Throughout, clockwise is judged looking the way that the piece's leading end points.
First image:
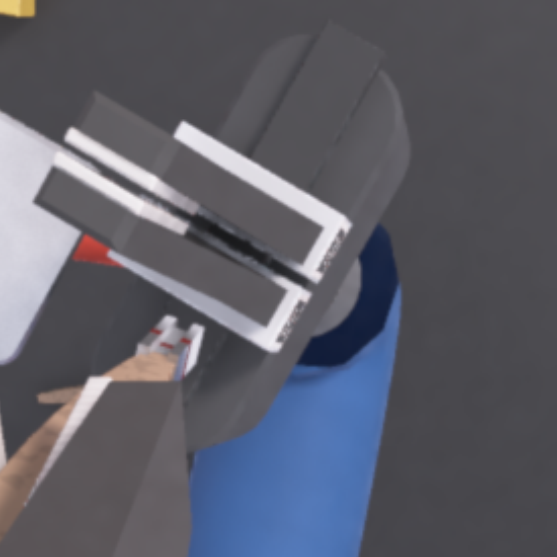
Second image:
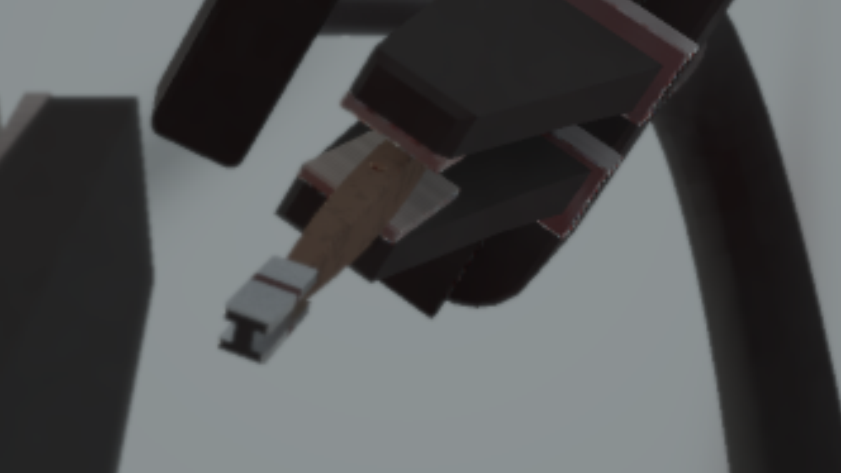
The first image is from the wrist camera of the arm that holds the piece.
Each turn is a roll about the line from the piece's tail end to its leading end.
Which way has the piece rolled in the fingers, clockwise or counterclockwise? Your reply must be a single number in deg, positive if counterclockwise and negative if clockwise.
-16
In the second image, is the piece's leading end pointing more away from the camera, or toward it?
Toward
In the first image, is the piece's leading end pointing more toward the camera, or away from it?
Away
